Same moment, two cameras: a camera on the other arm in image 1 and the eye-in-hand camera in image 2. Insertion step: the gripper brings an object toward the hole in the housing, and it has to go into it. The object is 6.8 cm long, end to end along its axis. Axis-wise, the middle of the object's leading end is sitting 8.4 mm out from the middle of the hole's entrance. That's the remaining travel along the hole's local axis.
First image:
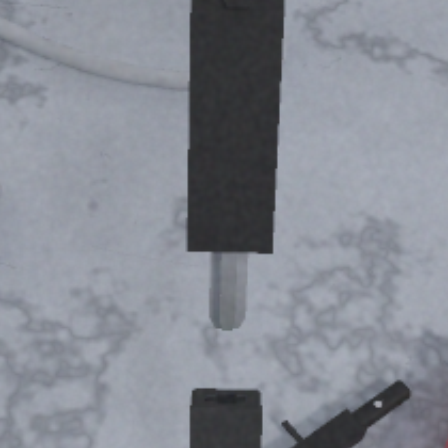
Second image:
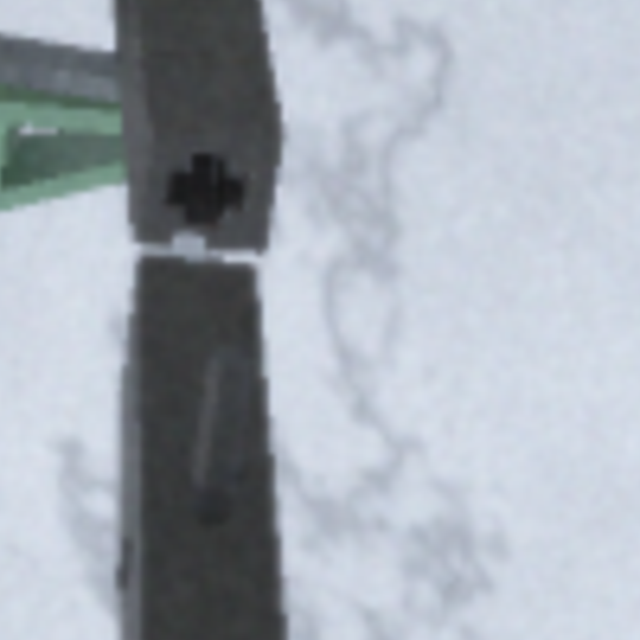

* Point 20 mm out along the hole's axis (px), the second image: (229, 361)
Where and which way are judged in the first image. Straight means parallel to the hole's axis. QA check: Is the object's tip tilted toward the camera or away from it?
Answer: The tip is tilted 2° away from the camera.
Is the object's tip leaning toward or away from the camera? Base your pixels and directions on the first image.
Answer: It's leaning away from the camera.
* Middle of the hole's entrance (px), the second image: (207, 191)
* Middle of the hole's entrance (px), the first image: (226, 398)
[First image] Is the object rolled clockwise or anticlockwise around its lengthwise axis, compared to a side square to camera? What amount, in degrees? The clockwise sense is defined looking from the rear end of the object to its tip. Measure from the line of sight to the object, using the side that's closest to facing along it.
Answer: Hard to tell from this view: probably between 5° clockwise and 23° anticlockwise. A closer look or another angle would help.
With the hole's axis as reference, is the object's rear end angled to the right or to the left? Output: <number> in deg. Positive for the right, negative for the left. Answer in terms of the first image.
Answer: 1
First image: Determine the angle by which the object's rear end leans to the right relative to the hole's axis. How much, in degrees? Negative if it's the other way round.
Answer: 1
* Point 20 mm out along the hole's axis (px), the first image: (229, 212)
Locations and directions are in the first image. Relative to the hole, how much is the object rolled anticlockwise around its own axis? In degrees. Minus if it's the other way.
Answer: 0
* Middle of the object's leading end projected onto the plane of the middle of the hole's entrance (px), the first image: (225, 402)
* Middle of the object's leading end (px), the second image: (184, 255)
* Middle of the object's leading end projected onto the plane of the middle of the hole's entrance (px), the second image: (177, 187)
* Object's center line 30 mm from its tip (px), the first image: (236, 16)
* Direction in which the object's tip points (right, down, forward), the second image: [0.01, -0.54, 0.84]
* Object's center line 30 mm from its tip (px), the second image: (196, 556)
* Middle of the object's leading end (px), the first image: (226, 327)
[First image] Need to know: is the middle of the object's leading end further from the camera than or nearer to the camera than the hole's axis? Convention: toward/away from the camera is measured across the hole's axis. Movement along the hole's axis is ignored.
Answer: Nearer
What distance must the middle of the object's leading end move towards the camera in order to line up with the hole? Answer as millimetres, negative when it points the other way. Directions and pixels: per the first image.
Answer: -2
